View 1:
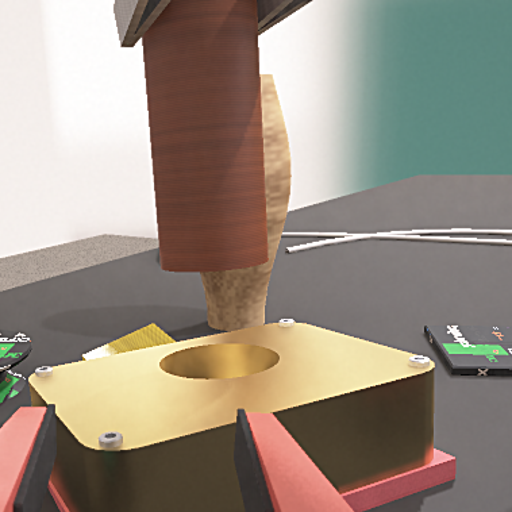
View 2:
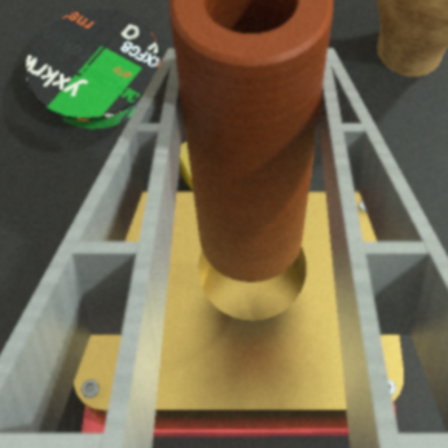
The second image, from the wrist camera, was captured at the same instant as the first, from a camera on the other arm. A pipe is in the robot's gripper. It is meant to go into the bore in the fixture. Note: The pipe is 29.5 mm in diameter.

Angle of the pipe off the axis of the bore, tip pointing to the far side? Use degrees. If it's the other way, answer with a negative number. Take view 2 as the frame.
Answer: 0
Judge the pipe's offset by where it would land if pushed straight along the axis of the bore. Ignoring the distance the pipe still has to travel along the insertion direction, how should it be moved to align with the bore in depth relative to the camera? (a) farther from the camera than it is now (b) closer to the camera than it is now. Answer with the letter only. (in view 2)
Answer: a
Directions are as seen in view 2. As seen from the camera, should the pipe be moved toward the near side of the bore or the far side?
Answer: far
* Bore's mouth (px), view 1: (218, 359)
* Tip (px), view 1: (214, 263)
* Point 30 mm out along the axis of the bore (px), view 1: (211, 256)
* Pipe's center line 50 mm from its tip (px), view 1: (201, 70)
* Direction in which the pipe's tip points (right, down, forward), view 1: [0.09, 0.97, 0.22]
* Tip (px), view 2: (250, 232)
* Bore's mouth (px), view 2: (252, 265)
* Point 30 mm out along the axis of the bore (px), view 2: (252, 223)
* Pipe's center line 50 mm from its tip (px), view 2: (250, 137)
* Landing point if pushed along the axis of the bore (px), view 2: (251, 271)
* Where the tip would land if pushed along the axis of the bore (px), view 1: (220, 361)
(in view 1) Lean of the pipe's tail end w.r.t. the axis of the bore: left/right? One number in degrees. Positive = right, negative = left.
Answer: 0
